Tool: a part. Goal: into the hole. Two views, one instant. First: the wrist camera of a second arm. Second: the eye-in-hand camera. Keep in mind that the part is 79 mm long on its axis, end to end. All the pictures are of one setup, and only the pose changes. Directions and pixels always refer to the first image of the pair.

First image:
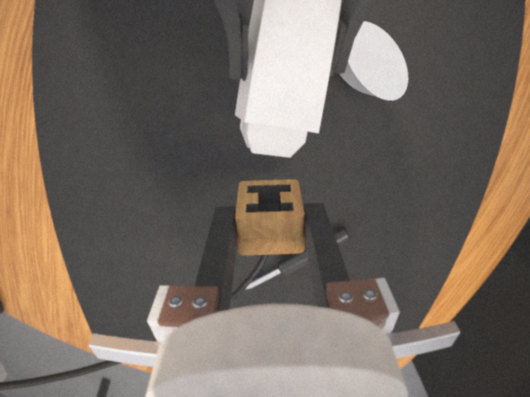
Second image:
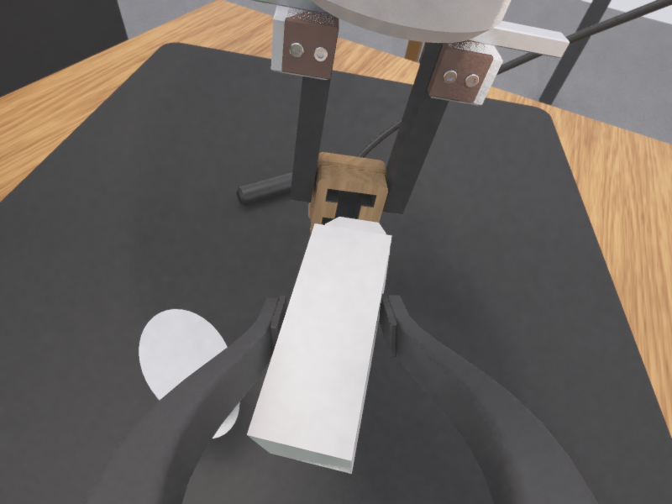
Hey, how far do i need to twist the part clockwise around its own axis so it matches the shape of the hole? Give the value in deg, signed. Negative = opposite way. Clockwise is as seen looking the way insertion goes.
+10
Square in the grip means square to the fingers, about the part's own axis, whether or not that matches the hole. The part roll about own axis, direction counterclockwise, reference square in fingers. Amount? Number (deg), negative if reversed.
+2
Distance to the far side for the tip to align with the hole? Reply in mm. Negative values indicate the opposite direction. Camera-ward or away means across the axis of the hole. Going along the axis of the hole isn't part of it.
+14.7
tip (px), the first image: [267, 151]
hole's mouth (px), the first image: [269, 197]
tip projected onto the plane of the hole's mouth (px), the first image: [269, 216]
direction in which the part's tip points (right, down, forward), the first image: [-0.16, 0.93, 0.32]

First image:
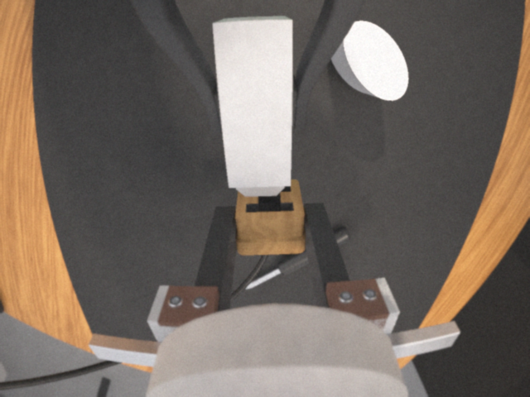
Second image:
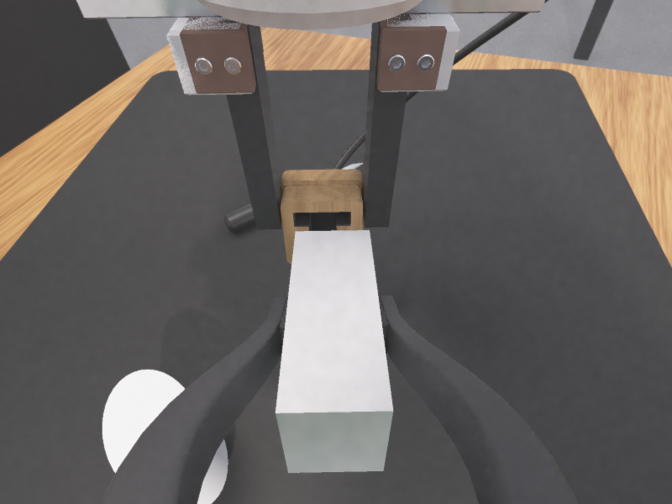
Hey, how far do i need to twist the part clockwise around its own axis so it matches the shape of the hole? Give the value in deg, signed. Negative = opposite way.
0
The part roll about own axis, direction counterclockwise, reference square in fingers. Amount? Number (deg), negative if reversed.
0
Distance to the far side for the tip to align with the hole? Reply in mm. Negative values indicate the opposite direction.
-1.3
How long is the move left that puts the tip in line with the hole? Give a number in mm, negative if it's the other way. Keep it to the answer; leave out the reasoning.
-4.0
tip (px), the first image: [260, 187]
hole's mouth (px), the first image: [269, 197]
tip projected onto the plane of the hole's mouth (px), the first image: [261, 196]
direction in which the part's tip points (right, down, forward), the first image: [0.02, 0.79, 0.61]
